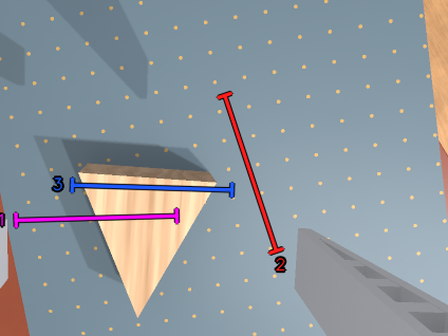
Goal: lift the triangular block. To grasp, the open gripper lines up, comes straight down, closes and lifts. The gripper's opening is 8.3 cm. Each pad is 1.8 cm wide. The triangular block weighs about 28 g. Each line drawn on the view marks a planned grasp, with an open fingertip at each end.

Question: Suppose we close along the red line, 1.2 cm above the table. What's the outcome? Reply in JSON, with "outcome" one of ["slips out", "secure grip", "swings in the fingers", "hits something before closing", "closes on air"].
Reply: {"outcome": "closes on air"}
